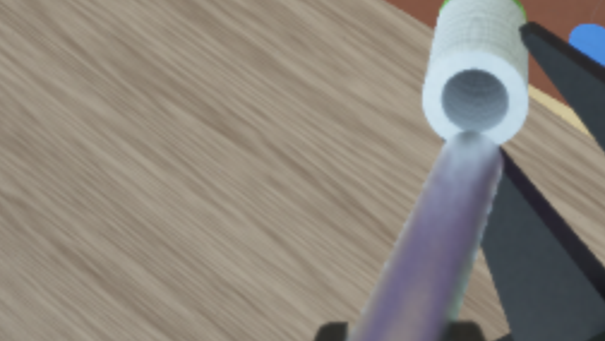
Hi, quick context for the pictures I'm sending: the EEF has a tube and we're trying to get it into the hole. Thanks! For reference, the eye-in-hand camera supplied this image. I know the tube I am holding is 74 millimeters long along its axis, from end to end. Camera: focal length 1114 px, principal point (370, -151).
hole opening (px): (474, 100)
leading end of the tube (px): (471, 161)
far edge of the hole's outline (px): (471, 131)
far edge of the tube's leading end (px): (467, 192)
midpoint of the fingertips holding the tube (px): (399, 334)
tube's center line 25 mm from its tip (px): (448, 219)
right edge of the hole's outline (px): (509, 104)
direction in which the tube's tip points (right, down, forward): [0.21, -0.05, 0.98]
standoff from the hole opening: 10.4 mm
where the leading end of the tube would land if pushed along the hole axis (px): (474, 132)

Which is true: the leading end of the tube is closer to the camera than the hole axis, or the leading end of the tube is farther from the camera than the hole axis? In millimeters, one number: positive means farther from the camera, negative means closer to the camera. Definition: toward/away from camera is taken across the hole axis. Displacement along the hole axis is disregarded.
5.7

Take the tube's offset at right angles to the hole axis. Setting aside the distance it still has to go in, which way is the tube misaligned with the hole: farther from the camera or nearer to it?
Farther

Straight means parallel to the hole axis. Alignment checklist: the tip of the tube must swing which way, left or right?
left

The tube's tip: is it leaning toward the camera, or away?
away

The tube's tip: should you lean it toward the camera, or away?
toward
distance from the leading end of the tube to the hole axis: 5.7 mm
